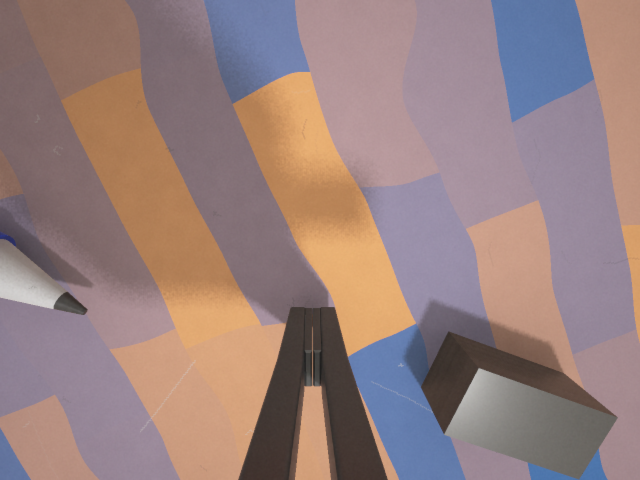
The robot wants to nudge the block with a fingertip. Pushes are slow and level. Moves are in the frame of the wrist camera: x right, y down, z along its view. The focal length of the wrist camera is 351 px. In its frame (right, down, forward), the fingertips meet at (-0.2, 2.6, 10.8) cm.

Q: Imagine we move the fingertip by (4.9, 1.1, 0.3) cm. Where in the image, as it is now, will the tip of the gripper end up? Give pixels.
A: (467, 356)

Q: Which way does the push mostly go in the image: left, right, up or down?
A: right

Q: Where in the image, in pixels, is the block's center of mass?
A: (509, 400)

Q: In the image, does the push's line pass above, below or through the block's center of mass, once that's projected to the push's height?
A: Above it

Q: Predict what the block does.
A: It slides, and turns clockwise by about 5° (seen from above).
